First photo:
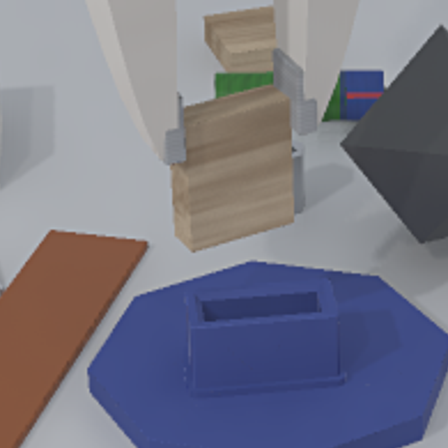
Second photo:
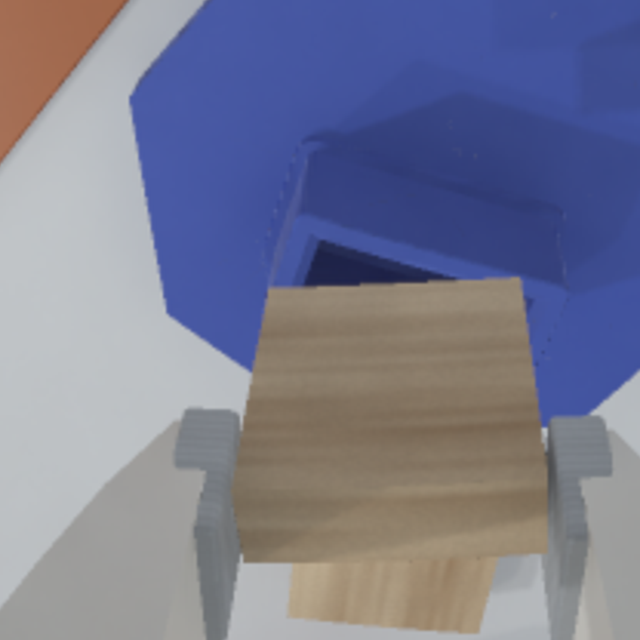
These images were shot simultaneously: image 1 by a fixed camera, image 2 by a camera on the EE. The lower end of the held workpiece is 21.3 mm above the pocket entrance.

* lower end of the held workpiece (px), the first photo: (234, 229)
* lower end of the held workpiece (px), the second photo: (396, 319)
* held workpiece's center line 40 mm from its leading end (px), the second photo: (392, 501)
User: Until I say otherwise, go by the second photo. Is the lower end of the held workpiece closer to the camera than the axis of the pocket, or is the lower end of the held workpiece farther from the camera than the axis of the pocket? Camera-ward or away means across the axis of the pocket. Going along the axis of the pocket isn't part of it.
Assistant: closer
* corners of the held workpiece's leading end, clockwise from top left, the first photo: (174, 235), (275, 206), (294, 222), (192, 252)
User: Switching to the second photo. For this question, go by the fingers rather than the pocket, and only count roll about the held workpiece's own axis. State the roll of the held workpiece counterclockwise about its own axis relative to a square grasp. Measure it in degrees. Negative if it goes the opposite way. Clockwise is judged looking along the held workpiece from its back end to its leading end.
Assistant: 5
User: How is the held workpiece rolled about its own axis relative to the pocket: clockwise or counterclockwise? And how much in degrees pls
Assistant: counterclockwise, 22°
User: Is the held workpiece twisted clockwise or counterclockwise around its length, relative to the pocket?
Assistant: counterclockwise
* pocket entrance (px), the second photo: (415, 309)
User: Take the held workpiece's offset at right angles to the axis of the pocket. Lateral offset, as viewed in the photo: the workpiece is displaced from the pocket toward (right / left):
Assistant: Left
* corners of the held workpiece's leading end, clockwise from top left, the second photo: (268, 288), (520, 276), (521, 347), (278, 357)
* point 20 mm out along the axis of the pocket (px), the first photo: (259, 248)
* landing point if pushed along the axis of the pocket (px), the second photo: (398, 246)
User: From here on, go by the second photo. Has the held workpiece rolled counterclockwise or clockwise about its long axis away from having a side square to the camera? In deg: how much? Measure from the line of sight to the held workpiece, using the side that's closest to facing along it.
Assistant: counterclockwise, 5°
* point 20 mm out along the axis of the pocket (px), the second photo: (415, 381)
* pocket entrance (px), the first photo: (261, 302)
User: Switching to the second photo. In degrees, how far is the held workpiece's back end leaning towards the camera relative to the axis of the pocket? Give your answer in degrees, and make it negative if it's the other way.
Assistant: 0
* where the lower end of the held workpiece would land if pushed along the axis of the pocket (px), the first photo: (237, 286)
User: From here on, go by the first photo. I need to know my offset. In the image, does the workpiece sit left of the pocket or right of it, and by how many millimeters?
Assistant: Left of it, 7.5 mm
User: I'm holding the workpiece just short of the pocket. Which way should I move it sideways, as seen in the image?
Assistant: Right.
